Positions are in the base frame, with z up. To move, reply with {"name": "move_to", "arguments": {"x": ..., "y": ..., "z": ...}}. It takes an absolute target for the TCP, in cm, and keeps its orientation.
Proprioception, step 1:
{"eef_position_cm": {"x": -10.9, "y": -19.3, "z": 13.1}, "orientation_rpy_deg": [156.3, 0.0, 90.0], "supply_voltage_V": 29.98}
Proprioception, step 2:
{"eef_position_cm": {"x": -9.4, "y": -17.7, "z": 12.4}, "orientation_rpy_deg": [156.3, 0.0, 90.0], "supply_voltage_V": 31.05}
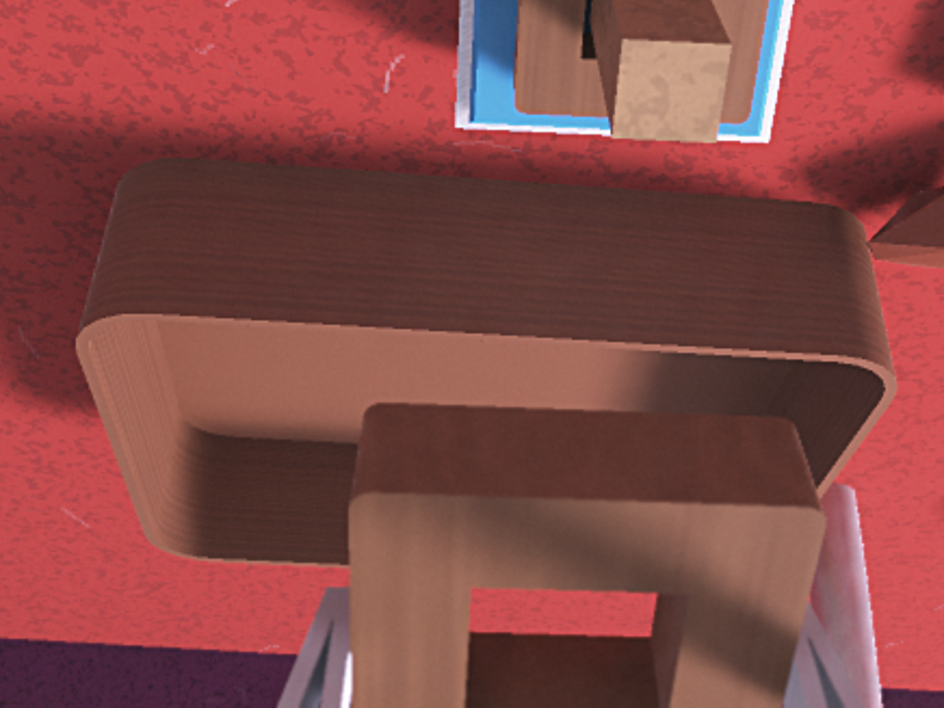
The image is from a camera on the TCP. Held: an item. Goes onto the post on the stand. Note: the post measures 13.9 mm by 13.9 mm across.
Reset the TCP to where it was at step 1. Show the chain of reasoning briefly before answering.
Now at {"x": -9.4, "y": -17.7, "z": 12.4}
Move by {"x": -1.5, "y": -1.6, "z": 0.7}
x: -9.4 - 1.5 = -10.9
y: -17.7 - 1.6 = -19.3
z: 12.4 + 0.7 = 13.1
Answer: {"name": "move_to", "arguments": {"x": -10.9, "y": -19.3, "z": 13.1}}
